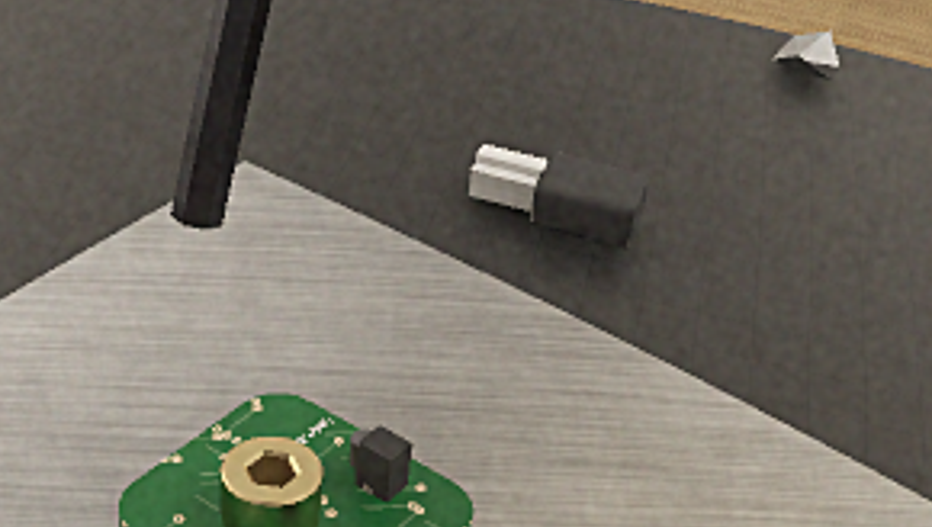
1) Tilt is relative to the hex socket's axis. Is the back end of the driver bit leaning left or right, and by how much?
Right, 11°
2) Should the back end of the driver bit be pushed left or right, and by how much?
Left, 11°
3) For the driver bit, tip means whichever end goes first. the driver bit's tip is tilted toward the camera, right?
yes
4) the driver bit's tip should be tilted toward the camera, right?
no
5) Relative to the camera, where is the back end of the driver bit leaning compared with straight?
Away from the camera
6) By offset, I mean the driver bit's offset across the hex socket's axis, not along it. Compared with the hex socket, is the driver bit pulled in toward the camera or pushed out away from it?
Pushed out
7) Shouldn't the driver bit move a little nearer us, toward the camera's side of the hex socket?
Yes
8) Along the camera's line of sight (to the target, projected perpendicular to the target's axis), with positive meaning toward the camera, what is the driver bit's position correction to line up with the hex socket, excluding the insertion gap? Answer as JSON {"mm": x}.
{"mm": 4.5}
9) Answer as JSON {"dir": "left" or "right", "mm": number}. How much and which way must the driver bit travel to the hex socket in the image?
{"dir": "right", "mm": 10.9}
